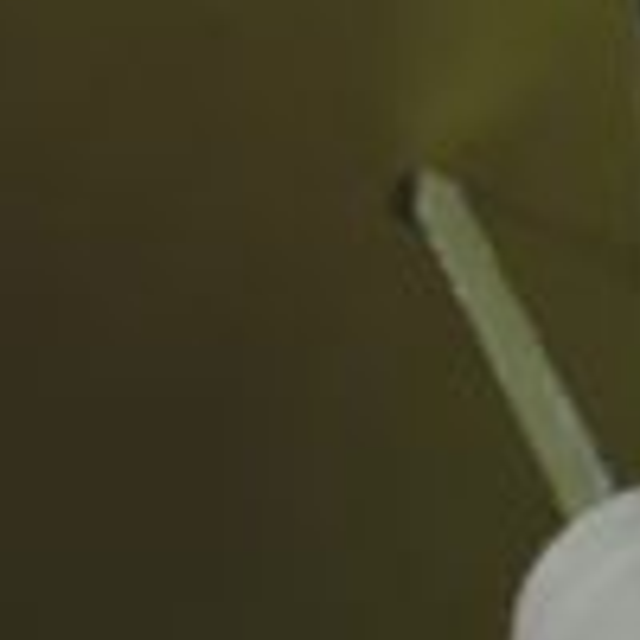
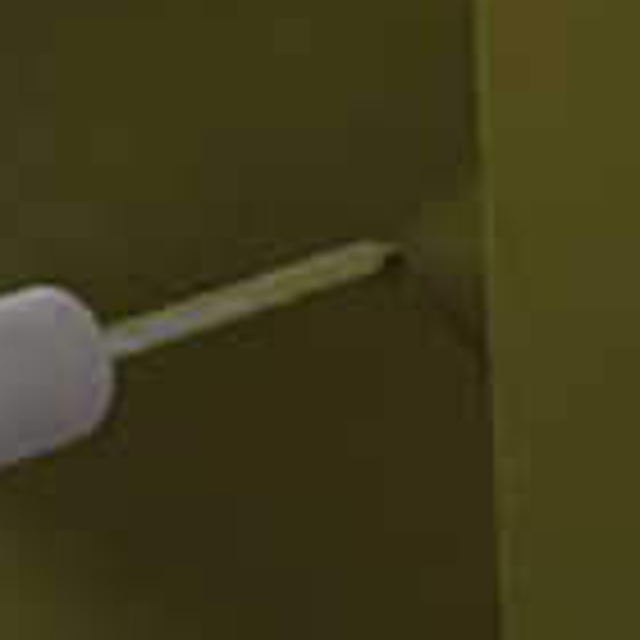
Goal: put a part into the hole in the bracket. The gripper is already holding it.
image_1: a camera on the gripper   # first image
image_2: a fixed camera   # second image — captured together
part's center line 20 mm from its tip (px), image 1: (540, 403)
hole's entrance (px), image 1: (417, 199)

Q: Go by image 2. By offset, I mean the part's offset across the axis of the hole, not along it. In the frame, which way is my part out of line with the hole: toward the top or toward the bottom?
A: top

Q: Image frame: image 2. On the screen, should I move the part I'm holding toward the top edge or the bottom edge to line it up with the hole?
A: bottom
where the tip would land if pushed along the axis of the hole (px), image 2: (395, 247)

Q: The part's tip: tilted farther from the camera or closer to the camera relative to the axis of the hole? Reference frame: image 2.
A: farther

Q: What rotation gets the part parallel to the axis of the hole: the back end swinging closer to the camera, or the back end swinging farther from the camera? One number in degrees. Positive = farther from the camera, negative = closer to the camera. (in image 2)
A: +15
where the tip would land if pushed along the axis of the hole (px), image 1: (424, 169)
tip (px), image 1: (424, 171)
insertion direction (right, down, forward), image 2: [0.78, -0.06, 0.62]
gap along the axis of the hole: 0.2 mm
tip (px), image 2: (393, 247)

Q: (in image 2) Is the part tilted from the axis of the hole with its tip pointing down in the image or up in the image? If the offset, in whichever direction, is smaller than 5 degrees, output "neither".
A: neither

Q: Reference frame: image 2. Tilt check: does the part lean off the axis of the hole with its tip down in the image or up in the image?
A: up
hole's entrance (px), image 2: (392, 267)
